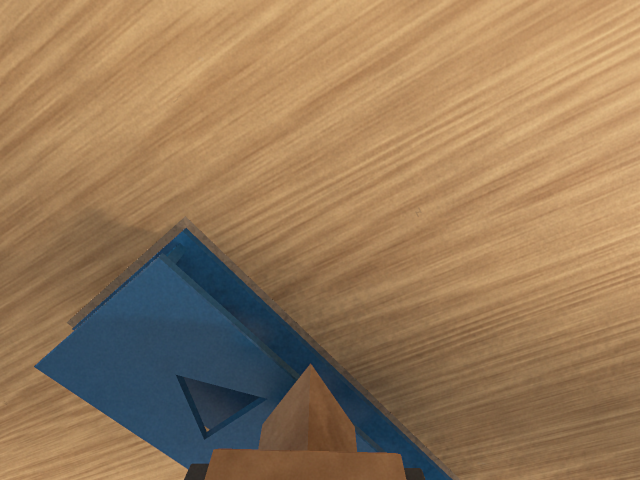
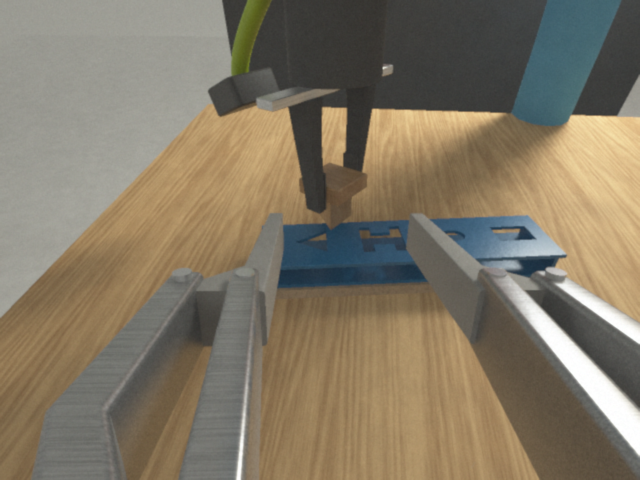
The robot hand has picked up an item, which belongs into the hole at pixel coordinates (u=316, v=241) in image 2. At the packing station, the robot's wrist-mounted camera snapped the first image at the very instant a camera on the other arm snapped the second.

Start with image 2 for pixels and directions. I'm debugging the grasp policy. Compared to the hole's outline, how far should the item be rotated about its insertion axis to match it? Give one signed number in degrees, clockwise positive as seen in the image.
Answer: -42°
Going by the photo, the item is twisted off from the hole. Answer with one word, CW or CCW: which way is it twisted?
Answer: CW
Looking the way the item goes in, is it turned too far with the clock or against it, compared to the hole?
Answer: With it
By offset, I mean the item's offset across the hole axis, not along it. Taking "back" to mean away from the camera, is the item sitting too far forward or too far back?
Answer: too far back
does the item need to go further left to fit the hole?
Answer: yes
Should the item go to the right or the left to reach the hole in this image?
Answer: The left
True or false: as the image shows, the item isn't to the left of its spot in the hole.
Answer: True
